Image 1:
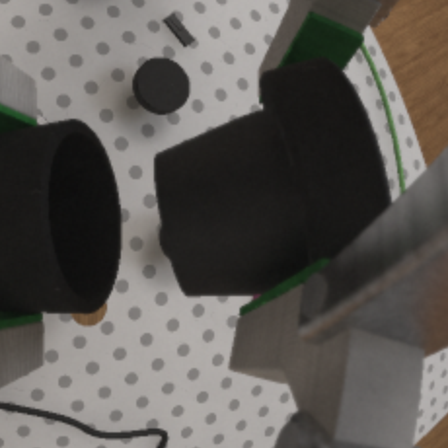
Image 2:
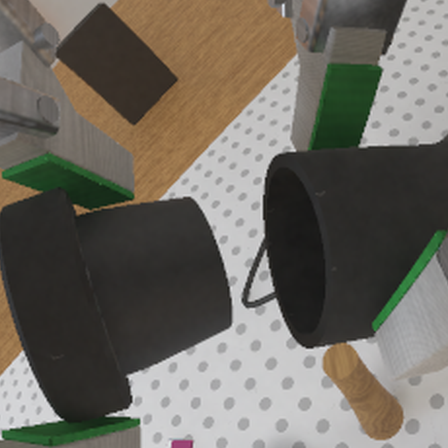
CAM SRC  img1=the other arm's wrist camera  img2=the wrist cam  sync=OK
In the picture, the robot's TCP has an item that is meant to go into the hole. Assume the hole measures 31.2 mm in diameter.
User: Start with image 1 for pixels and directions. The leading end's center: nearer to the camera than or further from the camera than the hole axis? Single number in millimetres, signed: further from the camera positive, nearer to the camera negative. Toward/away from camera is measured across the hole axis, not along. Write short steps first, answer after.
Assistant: Image 1: leading end at (175, 224), hole at (88, 215)
Image 2: leading end at (207, 262), hole at (292, 251)
Let g be the gap along the axis, d the offset away from image 1's camera, and s the offset downward in image 1
s ≈ 2.7 mm
In image 1 it looks 15.6 mm out along the axis: 0.92 g + 0.4 d - 0.01 s = 15.6
In image 2 it looks -0.1 mm across the axis (down is positive): 0.64 d - 0.77 s = -0.1
Solving: g = 15.6 mm, d = 3.1 mm
=> 3.1

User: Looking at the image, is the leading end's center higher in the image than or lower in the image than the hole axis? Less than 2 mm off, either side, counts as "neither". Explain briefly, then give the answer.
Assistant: Leading end at (175, 224), hole at (88, 215)
Gap along the axis ≈ 15.6 mm
Pushed straight in, it lands at (96, 229)
Its miss has a component of 14.5 px toward the bottom of the picture
Scale that way ≈ 5.33 px/mm
Offset = 14.5 / 5.33 = 2.7 mm
=> Lower

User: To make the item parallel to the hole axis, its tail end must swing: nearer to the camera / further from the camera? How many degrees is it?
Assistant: 3 degrees nearer

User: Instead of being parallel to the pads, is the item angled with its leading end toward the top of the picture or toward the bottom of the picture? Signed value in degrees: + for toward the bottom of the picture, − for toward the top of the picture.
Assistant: 16

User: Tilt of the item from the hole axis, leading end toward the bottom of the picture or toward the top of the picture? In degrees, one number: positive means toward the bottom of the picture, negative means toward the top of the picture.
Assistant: 8

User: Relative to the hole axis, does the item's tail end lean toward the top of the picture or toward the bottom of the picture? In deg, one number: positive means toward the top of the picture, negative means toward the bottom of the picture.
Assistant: 8
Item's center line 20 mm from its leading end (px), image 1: (284, 200)
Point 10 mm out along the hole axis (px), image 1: (140, 211)
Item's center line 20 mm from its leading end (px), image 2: (106, 293)
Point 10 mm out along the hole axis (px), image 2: (241, 258)
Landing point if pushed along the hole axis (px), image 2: (285, 251)

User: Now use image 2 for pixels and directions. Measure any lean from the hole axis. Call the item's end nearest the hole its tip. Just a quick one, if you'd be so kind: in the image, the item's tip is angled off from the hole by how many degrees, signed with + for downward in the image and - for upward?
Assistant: -8°

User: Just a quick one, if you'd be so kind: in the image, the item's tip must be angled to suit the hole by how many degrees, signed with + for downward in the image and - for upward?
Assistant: +8°
